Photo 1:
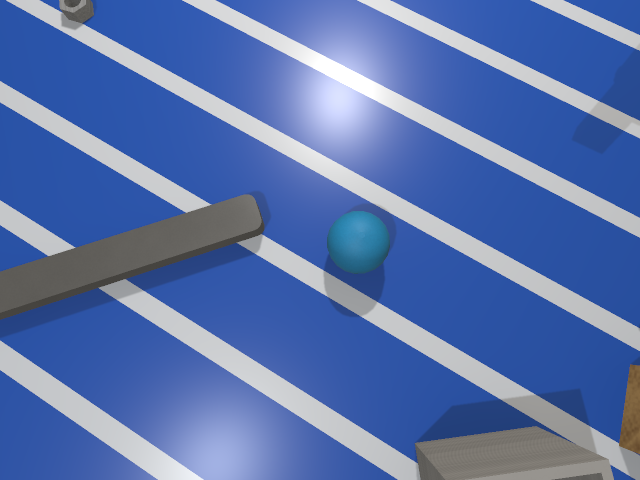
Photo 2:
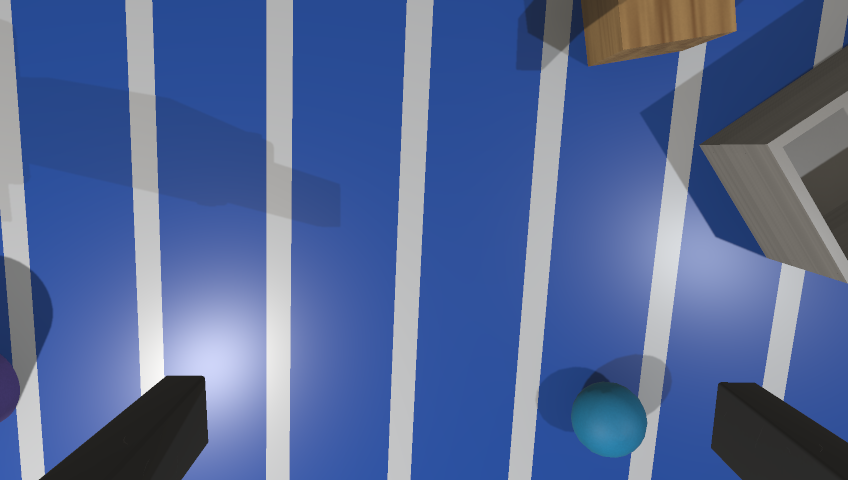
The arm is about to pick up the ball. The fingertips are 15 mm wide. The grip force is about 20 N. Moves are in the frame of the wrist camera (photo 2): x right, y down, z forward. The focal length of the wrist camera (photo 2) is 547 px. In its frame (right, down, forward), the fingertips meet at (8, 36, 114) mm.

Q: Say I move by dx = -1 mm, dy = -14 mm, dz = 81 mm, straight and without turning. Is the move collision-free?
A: Yes

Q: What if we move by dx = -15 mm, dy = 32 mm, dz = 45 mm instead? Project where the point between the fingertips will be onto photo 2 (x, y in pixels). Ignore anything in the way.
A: (398, 475)

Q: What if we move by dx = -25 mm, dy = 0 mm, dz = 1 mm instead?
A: (341, 412)

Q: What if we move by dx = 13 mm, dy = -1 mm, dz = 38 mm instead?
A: (499, 367)

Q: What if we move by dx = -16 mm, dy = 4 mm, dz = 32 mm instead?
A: (393, 391)
